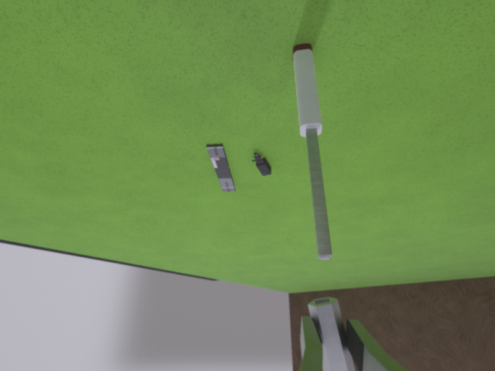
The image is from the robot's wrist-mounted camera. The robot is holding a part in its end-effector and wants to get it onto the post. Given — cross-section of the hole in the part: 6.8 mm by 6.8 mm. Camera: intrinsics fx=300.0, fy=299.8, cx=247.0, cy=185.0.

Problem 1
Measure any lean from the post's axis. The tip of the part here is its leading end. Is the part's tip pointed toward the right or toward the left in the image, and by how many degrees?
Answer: Toward the left, 8°
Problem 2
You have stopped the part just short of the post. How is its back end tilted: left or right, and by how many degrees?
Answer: Right, 8°
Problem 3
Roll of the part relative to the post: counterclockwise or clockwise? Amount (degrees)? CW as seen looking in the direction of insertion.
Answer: counterclockwise, 2°
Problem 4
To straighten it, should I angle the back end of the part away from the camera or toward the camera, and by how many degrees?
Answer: Toward the camera, 19 degrees
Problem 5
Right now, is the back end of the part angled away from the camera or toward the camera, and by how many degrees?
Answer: Away from the camera, 19 degrees
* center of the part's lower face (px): (322, 301)
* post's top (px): (325, 258)
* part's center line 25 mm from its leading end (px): (336, 360)
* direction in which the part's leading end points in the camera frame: [-0.21, -0.97, 0.16]
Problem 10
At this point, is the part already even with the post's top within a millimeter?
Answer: no
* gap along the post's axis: 19 mm
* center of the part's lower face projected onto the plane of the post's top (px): (318, 257)
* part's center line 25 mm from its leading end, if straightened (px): (328, 366)
